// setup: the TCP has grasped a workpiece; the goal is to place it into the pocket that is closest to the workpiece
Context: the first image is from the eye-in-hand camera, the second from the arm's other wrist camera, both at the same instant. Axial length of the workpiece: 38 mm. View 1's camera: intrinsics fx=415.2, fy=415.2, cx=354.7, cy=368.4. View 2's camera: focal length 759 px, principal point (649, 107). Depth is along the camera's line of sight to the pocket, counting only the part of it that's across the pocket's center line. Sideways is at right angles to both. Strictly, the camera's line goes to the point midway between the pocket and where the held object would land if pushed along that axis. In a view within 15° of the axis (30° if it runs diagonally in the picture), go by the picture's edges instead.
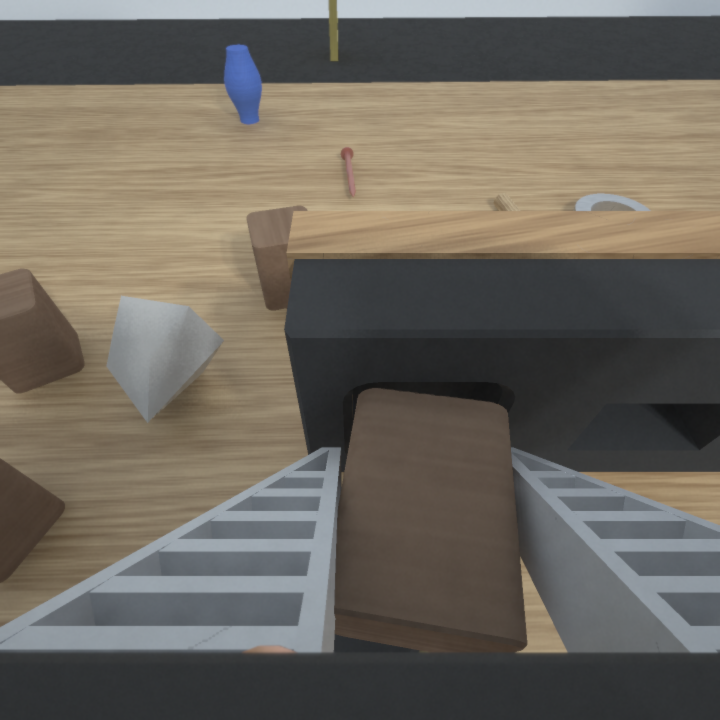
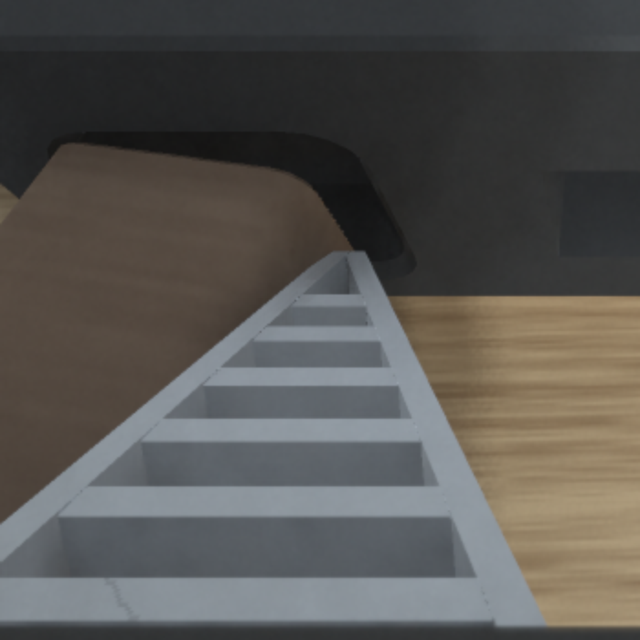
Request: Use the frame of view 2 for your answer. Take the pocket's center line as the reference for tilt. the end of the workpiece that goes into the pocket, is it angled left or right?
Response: right
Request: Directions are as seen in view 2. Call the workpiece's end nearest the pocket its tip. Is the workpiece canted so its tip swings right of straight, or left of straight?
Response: Right
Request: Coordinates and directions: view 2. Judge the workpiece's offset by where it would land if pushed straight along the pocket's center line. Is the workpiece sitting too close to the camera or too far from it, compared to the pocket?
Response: Too close
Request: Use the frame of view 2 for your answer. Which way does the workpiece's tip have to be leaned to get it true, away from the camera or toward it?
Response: Away
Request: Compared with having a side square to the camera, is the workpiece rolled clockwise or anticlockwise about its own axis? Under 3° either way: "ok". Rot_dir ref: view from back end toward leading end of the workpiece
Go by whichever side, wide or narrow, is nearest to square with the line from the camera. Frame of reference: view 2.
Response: Anticlockwise
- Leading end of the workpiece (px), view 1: (424, 431)
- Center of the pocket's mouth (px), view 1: (421, 428)
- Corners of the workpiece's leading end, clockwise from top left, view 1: (361, 385), (508, 404), (475, 467), (360, 451)
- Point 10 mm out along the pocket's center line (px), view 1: (426, 470)
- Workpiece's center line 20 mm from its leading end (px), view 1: (418, 524)
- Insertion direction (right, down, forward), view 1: [0.00, -0.78, 0.62]
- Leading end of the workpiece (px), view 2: (234, 221)
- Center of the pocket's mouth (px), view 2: (252, 217)
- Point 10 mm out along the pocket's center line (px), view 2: (223, 293)
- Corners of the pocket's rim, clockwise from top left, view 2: (47, 143), (338, 143), (409, 274), (186, 274)
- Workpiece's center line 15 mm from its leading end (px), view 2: (165, 345)
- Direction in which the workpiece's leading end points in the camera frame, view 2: [0.15, -0.78, 0.61]
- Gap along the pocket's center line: 2.4 mm
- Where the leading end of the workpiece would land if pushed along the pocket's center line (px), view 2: (241, 204)
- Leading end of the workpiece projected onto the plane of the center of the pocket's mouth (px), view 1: (423, 421)
